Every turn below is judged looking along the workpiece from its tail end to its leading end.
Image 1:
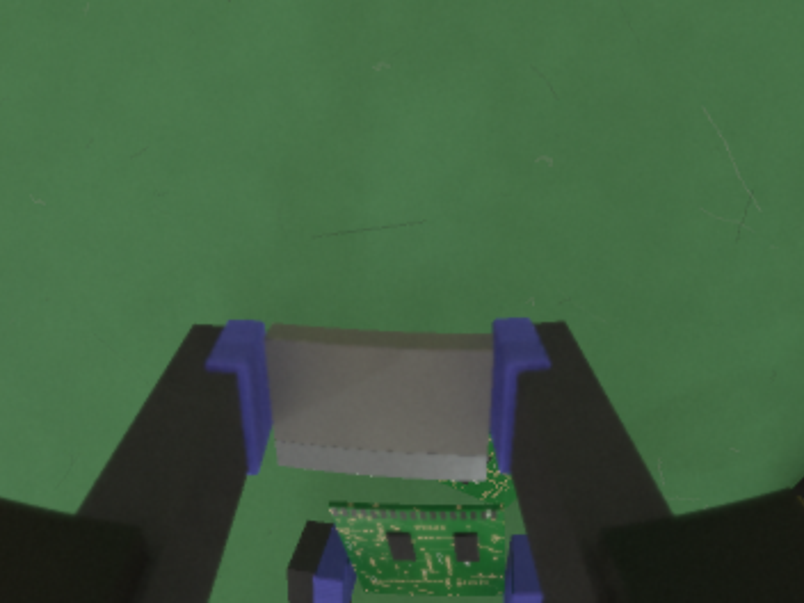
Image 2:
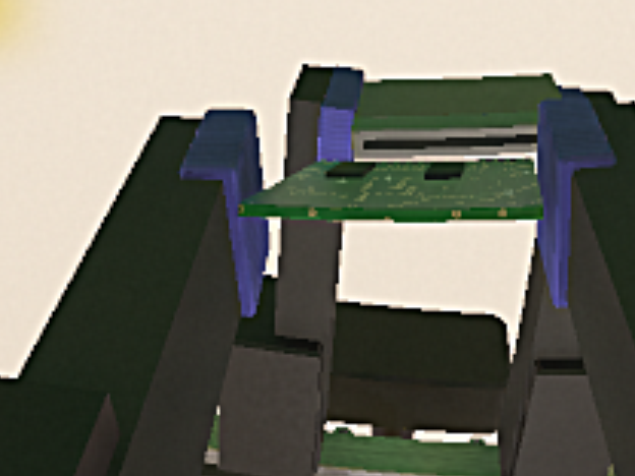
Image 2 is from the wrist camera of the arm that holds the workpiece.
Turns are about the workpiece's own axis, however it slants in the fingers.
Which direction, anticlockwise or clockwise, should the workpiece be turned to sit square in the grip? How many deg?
anticlockwise, 1.2°
